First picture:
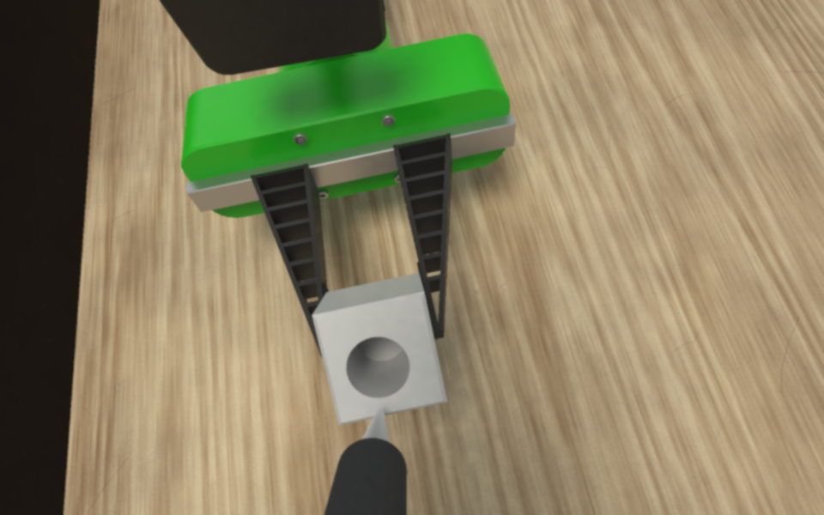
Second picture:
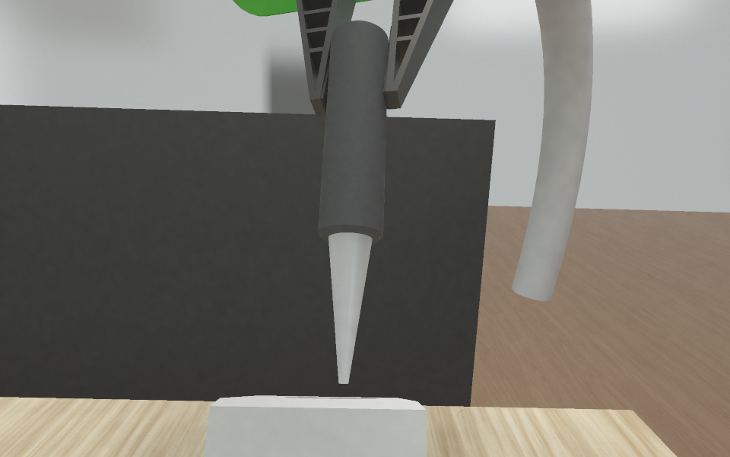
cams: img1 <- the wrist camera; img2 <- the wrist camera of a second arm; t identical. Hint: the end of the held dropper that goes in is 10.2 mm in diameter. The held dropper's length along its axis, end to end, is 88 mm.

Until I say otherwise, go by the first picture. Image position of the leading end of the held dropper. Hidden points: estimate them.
(380, 412)

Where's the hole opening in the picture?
(378, 367)

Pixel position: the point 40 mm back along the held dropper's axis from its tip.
(369, 488)

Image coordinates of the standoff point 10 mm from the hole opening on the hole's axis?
(376, 380)

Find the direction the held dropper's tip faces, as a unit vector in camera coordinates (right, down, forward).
[-0.01, -0.10, 1.00]

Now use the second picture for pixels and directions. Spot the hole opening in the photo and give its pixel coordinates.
(331, 398)

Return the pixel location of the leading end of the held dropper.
(343, 383)

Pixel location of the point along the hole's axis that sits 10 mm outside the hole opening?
(333, 343)

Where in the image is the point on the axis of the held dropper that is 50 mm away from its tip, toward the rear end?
(353, 168)

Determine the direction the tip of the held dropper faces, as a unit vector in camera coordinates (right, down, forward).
[-0.04, 0.96, -0.29]

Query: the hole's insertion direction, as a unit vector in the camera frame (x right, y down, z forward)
[-0.02, 0.94, -0.33]

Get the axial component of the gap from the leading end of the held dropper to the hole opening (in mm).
2.7 mm

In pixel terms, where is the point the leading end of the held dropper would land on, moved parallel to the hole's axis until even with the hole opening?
(343, 397)

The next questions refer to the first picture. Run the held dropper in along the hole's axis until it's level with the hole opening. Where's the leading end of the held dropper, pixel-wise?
(380, 408)

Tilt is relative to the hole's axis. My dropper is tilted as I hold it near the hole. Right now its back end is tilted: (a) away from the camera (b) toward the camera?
b

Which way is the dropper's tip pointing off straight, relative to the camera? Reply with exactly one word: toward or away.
away

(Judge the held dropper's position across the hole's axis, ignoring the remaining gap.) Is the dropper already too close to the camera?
No

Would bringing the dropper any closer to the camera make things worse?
No

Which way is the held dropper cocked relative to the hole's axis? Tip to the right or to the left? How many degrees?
Right, 2°

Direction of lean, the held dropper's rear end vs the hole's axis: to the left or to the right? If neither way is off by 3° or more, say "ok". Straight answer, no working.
ok

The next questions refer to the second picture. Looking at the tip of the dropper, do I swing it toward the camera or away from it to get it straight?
Toward

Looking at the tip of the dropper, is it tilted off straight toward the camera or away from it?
Away
